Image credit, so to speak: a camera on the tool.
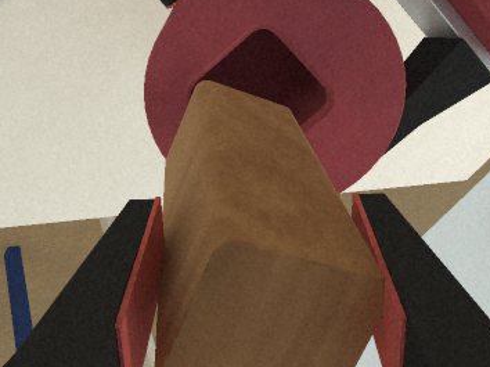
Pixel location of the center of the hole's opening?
(260, 97)

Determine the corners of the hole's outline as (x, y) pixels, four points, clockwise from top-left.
(183, 95), (264, 23), (335, 100), (255, 166)

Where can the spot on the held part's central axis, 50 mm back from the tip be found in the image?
(255, 257)

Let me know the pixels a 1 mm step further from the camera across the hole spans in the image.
3.0

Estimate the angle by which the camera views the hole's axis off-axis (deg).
23 degrees

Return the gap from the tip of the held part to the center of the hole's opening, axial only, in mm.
12 mm

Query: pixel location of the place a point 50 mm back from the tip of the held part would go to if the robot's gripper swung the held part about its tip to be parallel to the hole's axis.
(231, 260)

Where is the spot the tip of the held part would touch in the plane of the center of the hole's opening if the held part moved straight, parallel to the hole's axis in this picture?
(228, 121)

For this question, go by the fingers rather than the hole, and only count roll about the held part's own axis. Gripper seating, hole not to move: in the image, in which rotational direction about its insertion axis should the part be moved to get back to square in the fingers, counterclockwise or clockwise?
Counterclockwise

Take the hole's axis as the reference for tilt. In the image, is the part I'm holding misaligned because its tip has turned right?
No

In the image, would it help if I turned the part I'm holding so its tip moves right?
Yes

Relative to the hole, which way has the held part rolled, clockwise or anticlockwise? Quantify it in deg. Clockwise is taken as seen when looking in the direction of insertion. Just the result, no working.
Anticlockwise, 26 degrees

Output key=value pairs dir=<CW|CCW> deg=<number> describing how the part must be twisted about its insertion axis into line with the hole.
dir=CW deg=26

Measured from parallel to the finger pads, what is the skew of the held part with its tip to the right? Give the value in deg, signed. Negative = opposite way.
-8

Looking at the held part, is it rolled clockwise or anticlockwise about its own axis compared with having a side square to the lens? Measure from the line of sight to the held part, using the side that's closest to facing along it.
Clockwise

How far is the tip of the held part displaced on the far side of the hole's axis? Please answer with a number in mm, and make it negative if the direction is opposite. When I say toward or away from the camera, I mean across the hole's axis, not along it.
+7

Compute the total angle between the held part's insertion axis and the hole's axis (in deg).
5 degrees
